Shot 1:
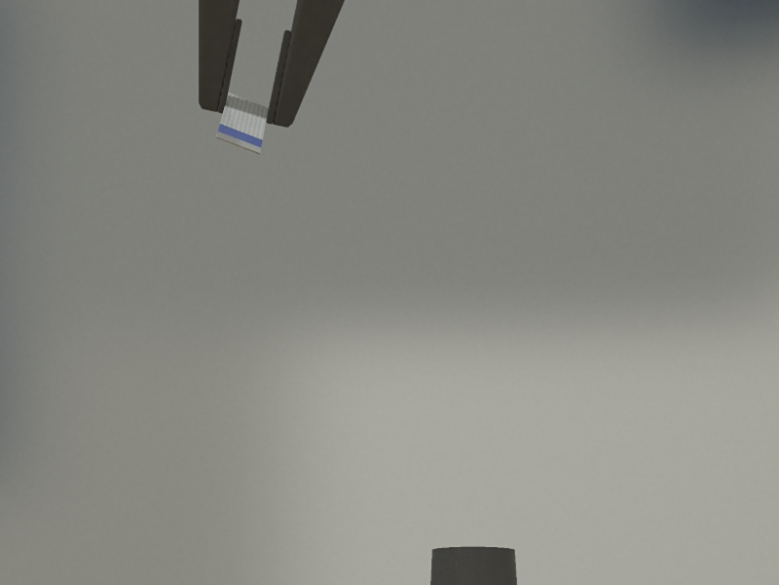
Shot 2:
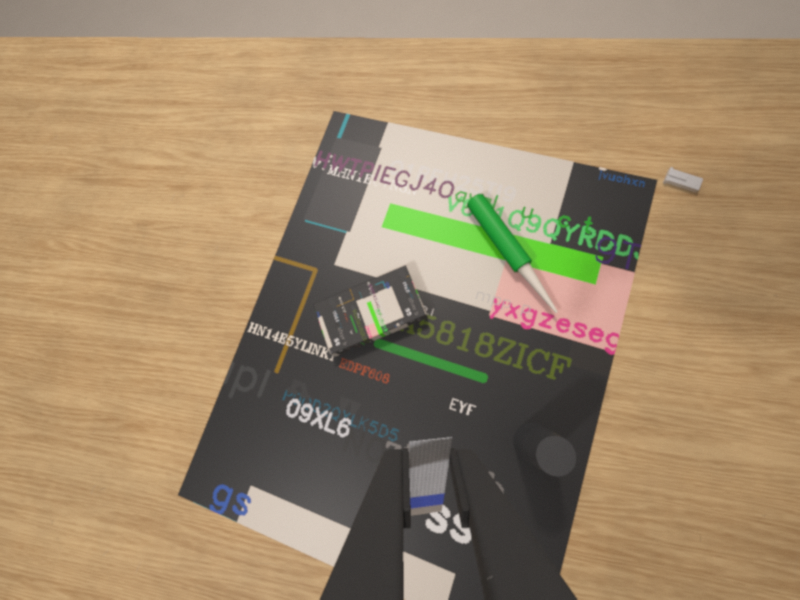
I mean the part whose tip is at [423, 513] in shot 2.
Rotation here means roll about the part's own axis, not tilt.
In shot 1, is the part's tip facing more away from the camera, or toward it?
Toward
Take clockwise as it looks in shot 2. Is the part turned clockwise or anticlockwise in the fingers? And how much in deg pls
Anticlockwise, 9°
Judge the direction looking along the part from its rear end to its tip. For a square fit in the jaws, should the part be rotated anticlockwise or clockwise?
Clockwise
